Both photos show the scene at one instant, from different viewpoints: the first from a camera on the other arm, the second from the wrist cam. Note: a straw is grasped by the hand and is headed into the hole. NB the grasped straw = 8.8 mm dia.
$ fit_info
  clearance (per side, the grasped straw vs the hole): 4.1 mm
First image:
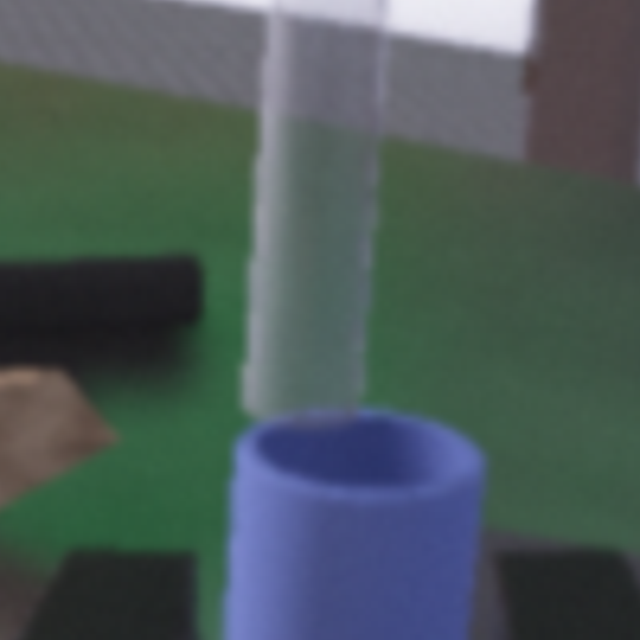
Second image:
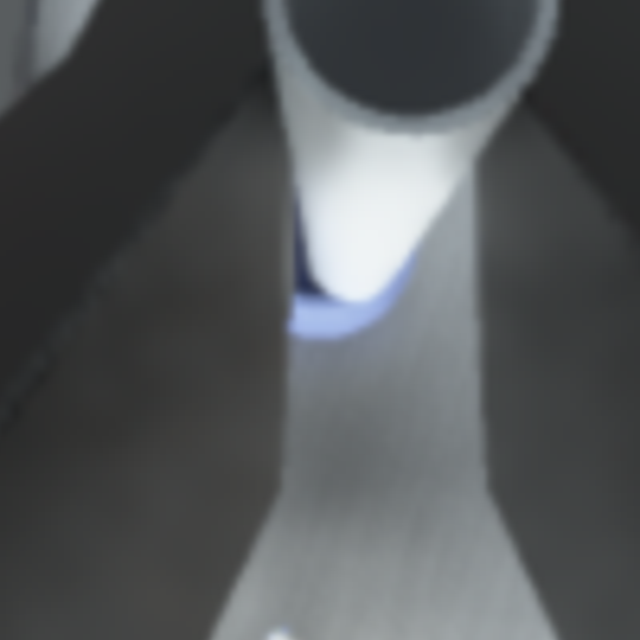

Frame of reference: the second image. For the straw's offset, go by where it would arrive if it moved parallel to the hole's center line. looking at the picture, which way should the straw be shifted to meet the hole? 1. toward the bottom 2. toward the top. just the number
2

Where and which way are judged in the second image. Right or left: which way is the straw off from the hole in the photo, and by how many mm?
Right, 3.3 mm
